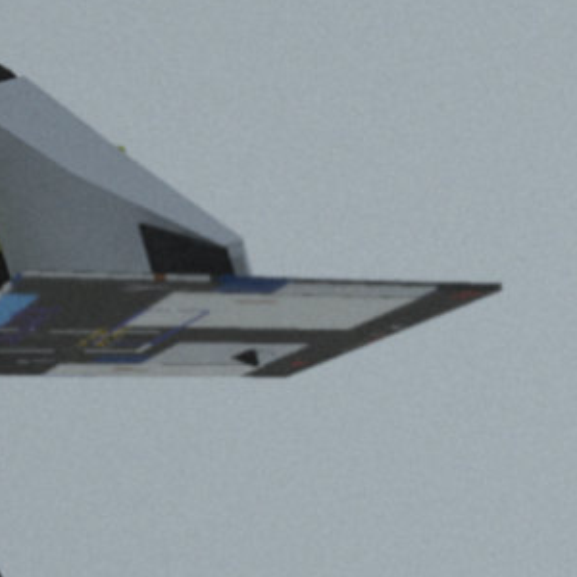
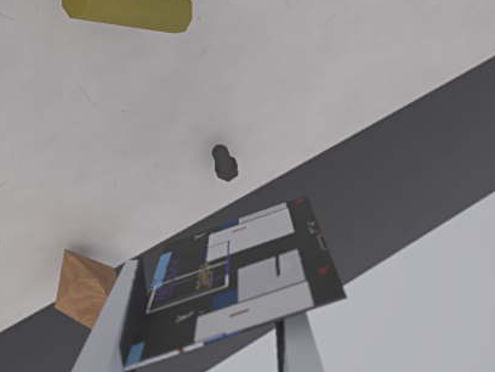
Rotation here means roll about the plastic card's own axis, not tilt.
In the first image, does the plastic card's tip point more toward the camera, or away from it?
Toward
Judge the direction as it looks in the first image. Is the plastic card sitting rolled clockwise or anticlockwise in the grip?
Clockwise
